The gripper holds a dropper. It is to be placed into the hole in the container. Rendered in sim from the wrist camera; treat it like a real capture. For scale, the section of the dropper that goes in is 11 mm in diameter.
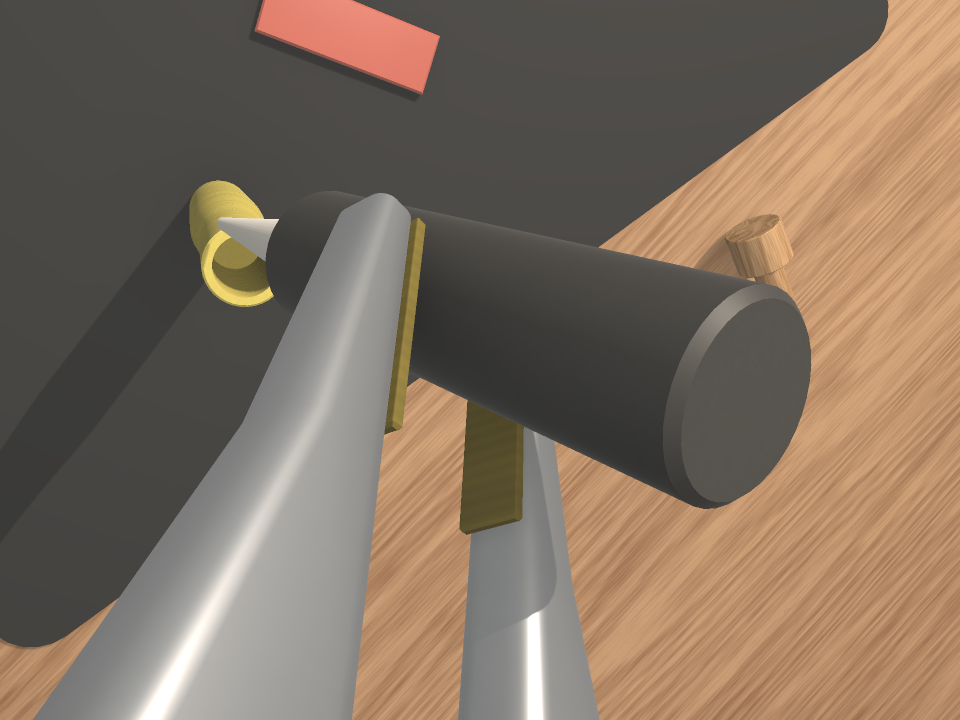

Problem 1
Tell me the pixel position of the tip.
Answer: (222, 223)

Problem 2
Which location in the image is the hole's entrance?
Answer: (244, 266)

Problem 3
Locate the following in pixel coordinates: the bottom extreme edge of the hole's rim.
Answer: (246, 297)

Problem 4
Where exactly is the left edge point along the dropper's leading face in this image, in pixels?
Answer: (216, 224)

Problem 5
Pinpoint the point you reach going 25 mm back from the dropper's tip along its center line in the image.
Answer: (286, 245)

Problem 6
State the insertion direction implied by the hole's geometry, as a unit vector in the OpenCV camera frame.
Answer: [-0.31, -0.24, 0.92]

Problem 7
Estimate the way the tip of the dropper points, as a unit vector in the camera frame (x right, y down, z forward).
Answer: [-0.62, -0.25, 0.74]

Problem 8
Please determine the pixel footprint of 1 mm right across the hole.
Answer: 5.5

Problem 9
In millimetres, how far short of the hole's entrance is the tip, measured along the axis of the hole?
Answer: Hard to tell from nearly end-on: roughly 0 to 10 mm. A side view would settle it.

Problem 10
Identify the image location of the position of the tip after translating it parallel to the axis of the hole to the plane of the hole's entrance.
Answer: (221, 221)

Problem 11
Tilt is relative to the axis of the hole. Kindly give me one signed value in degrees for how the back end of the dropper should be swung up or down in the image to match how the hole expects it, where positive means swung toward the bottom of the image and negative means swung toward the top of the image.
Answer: -3°

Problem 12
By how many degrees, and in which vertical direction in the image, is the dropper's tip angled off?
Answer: 3° up

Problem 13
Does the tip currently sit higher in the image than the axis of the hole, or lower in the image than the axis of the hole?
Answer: Higher

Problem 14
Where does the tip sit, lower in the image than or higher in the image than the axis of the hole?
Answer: Higher

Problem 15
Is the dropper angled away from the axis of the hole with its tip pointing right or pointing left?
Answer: Left

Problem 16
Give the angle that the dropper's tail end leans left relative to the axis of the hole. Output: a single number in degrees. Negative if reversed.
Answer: -20

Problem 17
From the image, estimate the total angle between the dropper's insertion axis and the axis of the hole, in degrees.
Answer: 20
